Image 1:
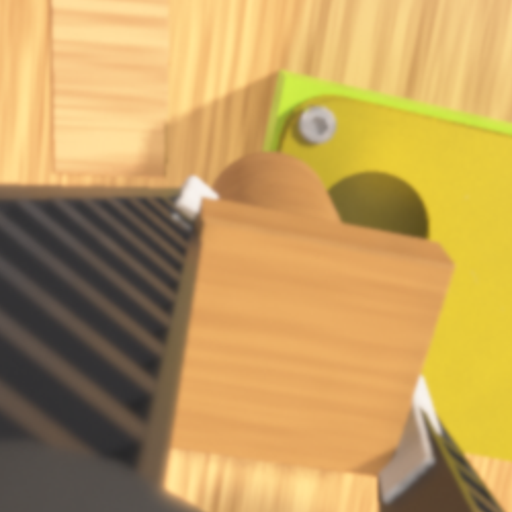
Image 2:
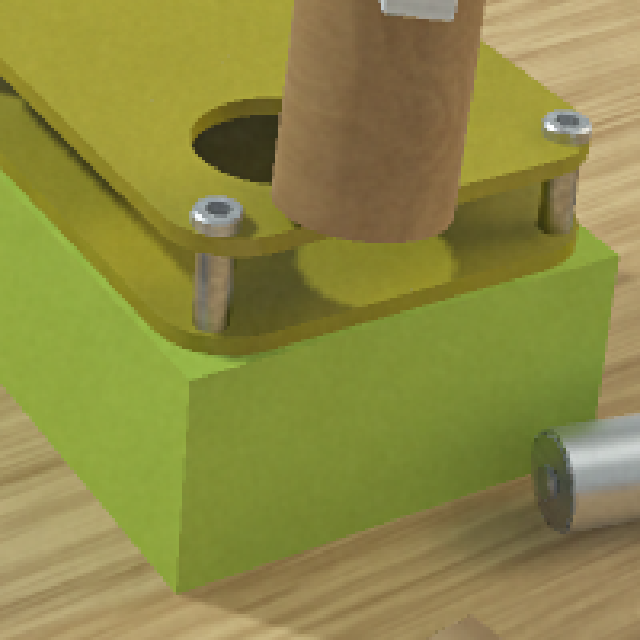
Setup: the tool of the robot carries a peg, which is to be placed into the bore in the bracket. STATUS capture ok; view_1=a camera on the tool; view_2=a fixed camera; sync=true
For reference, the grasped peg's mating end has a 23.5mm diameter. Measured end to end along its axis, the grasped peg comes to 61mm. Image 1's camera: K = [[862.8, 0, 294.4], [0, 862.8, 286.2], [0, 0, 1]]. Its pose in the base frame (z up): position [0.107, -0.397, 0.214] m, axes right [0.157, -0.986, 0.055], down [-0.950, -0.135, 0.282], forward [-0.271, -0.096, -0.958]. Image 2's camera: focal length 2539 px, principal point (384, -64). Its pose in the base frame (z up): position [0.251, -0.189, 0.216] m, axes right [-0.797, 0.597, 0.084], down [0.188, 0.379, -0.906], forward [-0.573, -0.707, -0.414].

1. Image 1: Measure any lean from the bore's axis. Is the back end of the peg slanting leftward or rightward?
It slants rightward.
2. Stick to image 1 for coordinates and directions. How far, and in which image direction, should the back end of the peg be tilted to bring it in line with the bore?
3° to the left
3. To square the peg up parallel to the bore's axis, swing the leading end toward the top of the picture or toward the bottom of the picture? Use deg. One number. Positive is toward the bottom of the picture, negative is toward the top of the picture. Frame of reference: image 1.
6
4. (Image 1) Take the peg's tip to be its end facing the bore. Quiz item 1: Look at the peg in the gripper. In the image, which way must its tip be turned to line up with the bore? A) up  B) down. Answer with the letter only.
B
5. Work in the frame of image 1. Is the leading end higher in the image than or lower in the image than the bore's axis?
higher
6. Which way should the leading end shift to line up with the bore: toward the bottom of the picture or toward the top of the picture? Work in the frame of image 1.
down
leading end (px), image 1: (267, 211)
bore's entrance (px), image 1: (370, 231)
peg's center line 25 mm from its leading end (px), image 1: (278, 257)
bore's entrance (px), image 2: (278, 140)
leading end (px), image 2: (362, 202)
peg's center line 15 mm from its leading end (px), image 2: (377, 93)
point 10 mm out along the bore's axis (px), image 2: (284, 73)
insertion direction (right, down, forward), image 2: [-0.08, 0.91, 0.41]
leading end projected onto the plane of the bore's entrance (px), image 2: (361, 212)
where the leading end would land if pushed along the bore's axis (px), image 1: (267, 210)
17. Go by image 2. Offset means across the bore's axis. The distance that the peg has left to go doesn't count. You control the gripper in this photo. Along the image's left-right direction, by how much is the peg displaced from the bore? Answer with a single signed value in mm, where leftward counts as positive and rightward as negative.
-11.5 mm
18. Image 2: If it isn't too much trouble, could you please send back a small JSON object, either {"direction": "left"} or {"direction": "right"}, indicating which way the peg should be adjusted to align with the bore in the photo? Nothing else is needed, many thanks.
{"direction": "left"}
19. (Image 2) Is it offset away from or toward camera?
Toward
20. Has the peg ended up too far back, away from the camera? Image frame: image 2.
No
